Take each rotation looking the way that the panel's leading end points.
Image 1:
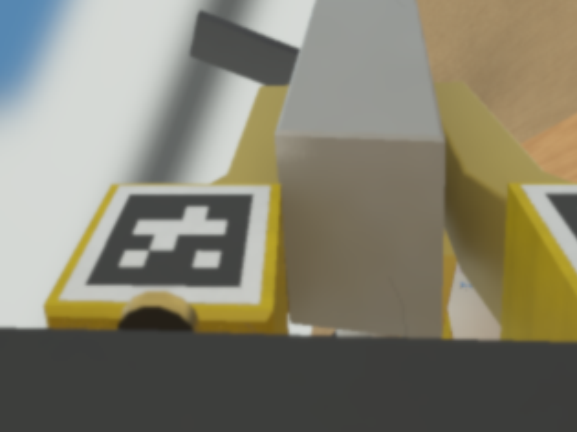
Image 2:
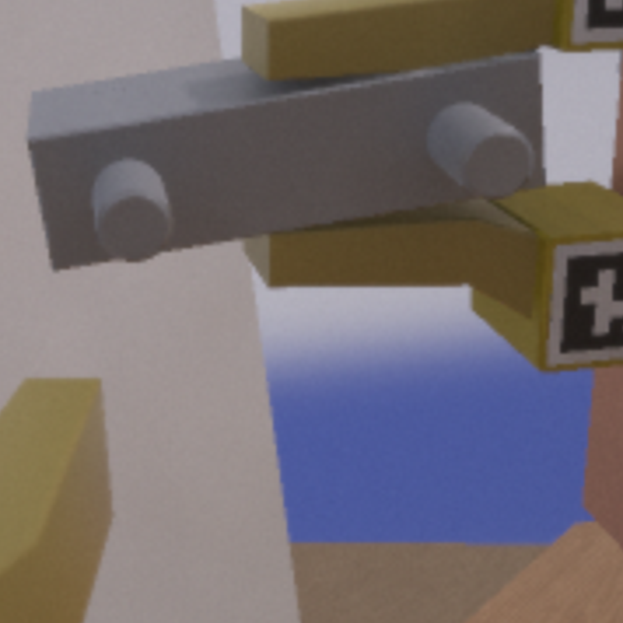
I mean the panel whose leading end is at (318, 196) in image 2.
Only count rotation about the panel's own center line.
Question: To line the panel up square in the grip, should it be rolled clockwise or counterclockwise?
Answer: Counterclockwise
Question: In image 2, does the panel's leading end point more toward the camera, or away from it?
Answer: Toward
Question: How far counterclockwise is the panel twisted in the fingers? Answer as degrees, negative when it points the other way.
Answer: -7
